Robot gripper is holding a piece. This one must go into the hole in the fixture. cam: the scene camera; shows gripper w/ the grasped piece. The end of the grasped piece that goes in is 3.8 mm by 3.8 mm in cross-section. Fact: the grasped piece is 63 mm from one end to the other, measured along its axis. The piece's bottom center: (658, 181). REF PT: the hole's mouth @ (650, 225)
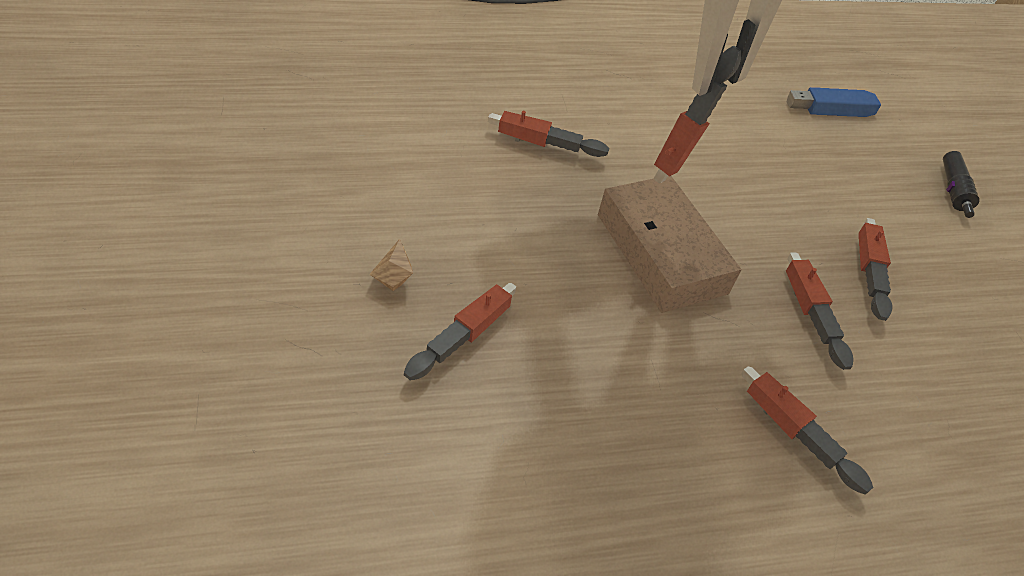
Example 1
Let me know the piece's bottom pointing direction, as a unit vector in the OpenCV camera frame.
[-0.35, 0.71, 0.62]
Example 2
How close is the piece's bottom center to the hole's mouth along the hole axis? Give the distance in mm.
26 mm
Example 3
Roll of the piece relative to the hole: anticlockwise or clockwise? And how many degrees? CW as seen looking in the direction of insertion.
Unclear from this view: probably between 4 degrees anticlockwise and 45 degrees anticlockwise. I'd look again from closer, or from another side.
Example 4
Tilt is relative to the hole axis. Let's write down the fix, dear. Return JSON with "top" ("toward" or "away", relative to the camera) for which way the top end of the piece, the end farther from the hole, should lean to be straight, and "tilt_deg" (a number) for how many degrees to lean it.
{"top": "toward", "tilt_deg": 13}
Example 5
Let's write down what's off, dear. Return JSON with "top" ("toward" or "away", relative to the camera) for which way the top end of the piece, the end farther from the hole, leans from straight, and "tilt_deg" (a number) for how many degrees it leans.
{"top": "away", "tilt_deg": 13}
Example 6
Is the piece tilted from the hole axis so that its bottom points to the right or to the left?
Left
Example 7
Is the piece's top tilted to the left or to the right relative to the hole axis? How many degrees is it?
Right, 10 degrees
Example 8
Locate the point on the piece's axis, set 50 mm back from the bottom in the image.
(718, 78)
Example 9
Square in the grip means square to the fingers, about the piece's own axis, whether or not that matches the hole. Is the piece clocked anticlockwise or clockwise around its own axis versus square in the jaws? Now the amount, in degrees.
Unclear from this view: somewhere between 7 degrees anticlockwise and 47 degrees anticlockwise. I'd look again from closer, or from another side.
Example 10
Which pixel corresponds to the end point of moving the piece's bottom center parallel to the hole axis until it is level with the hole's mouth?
(643, 224)
